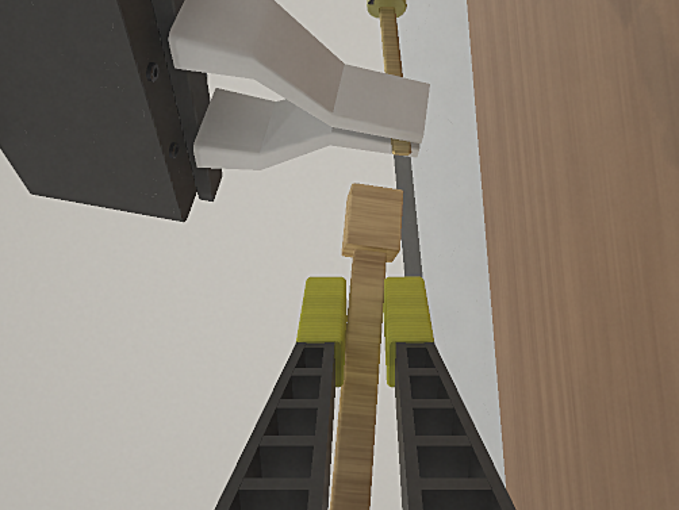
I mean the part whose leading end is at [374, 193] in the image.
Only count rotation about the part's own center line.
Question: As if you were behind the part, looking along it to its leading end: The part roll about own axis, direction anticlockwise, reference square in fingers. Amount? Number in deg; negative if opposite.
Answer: -10
